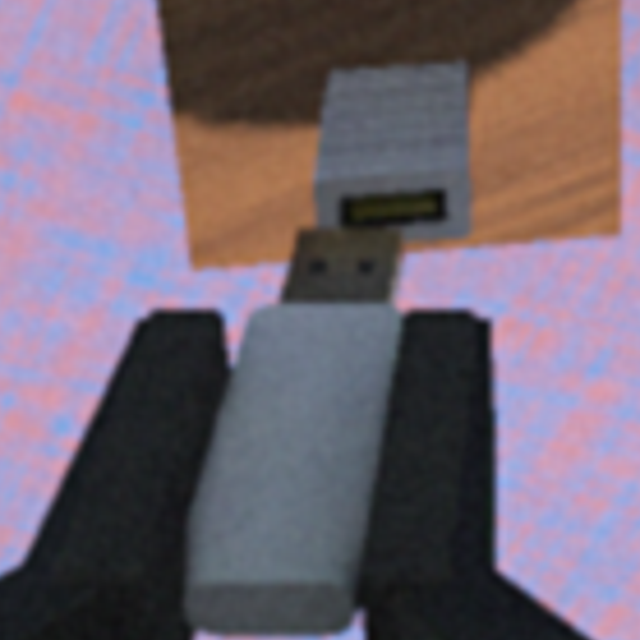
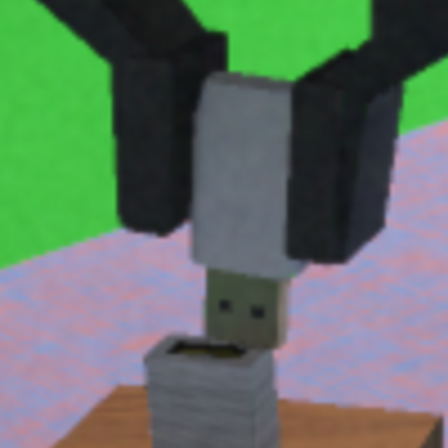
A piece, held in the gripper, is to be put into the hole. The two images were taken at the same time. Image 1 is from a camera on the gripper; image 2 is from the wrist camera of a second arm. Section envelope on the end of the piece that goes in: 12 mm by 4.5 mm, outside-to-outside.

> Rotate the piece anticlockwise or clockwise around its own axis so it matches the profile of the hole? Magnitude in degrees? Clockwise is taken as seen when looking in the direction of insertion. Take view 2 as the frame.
0.0 degrees

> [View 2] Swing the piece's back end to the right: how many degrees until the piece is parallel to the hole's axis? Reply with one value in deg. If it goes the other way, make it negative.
-6.6

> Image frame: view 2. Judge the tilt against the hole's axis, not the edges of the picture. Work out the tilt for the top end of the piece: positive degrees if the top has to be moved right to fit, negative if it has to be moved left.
-6.6°

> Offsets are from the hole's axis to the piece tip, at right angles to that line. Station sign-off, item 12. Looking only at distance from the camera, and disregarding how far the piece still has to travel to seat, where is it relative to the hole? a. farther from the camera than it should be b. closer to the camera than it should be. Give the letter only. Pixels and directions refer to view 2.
a

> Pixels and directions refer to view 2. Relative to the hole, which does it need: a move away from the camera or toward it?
toward

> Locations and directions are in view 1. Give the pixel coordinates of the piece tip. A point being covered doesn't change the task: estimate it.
(352, 240)

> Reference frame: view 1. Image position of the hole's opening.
(393, 209)

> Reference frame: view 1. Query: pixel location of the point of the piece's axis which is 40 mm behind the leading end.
(270, 608)

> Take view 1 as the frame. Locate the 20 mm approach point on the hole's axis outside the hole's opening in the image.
(384, 356)

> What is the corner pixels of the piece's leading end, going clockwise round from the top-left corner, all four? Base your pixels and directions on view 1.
(297, 225), (403, 225), (405, 255), (301, 255)

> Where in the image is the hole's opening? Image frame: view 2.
(208, 350)

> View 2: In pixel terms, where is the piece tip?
(245, 339)

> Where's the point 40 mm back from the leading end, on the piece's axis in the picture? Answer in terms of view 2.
(256, 82)

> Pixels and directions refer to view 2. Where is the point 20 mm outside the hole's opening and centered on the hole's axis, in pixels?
(197, 224)

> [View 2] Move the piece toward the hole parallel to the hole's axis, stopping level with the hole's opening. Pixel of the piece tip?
(245, 344)

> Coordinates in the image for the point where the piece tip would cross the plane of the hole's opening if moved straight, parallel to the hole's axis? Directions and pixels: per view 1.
(352, 234)

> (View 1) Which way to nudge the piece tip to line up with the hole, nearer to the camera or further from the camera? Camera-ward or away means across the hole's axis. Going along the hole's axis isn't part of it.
nearer

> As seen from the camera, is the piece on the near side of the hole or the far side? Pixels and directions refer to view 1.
far
